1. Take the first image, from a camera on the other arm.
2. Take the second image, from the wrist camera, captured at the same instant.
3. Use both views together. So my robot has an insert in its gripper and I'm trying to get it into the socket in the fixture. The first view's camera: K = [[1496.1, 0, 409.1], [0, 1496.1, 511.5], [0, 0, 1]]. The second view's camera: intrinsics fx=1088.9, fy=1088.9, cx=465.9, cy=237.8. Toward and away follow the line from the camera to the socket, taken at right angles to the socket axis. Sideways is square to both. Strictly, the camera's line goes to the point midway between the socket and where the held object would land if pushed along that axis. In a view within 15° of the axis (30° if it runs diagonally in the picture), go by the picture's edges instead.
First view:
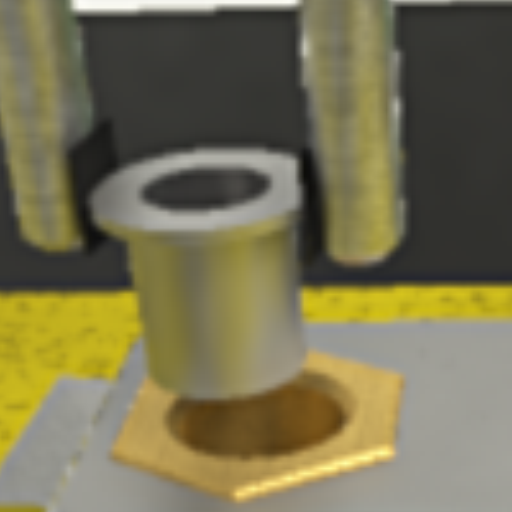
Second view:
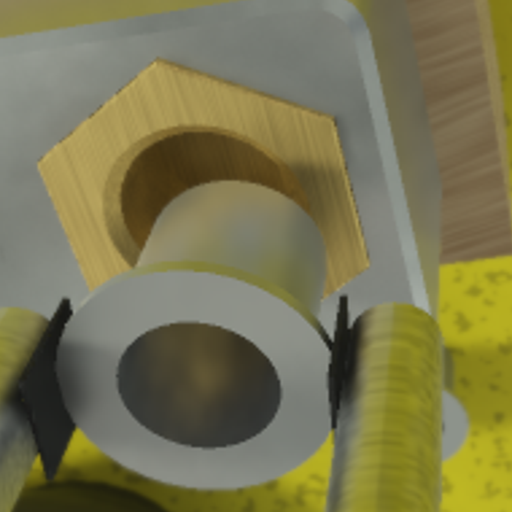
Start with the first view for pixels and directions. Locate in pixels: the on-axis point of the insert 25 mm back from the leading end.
[208, 205]

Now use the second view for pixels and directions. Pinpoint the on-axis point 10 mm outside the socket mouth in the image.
[193, 257]

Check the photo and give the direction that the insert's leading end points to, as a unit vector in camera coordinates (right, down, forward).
[-0.01, -0.53, 0.85]

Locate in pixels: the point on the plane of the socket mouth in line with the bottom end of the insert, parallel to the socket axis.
[247, 230]

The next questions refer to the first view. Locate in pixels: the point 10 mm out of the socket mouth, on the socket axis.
[255, 352]

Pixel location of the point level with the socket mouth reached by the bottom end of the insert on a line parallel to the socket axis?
[232, 402]

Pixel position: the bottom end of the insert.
[227, 361]

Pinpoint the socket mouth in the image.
[261, 410]

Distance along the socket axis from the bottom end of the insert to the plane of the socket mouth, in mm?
7.0 mm

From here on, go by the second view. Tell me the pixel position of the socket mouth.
[207, 218]

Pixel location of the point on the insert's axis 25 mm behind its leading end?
[203, 373]

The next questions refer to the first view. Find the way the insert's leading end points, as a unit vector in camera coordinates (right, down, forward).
[0.05, 0.85, 0.53]

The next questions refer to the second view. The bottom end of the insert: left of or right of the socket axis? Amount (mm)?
Right, 5.9 mm

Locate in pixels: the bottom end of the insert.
[239, 257]
